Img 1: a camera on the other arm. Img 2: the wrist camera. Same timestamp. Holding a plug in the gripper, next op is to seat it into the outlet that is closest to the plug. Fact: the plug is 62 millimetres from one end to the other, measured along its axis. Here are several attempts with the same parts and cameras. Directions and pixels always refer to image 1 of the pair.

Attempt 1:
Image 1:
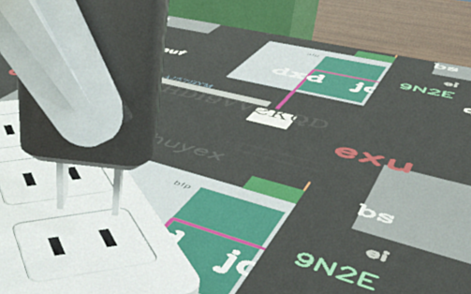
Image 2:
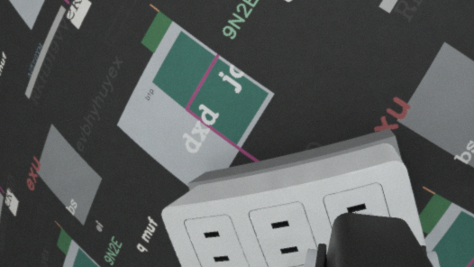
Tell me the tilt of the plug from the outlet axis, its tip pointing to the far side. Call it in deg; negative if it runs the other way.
4
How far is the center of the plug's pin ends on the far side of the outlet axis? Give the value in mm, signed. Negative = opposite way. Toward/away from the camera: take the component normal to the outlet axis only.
0.4
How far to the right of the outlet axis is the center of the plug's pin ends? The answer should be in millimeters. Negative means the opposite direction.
1.6
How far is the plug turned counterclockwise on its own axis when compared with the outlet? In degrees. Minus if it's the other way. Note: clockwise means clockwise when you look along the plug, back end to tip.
-25
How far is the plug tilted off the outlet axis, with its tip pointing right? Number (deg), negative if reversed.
-1
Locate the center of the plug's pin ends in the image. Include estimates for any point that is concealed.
[89, 205]
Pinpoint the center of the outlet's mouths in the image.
[82, 241]

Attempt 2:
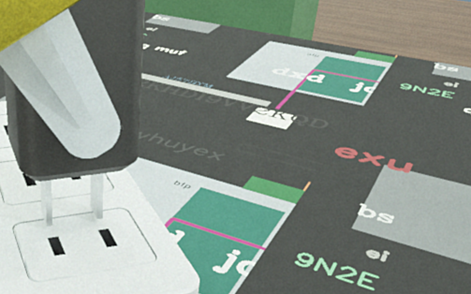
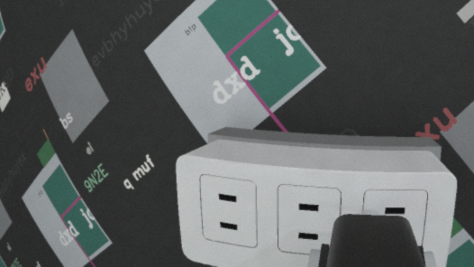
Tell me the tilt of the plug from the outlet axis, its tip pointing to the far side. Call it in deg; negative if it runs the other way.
0
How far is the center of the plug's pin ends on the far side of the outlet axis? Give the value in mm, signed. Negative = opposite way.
9.3
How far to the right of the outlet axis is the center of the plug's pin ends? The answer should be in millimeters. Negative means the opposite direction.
-2.5
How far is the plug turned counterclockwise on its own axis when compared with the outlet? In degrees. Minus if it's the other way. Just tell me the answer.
-1
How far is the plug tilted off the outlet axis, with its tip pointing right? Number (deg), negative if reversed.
0
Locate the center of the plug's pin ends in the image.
[71, 216]
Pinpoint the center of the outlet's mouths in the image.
[82, 241]
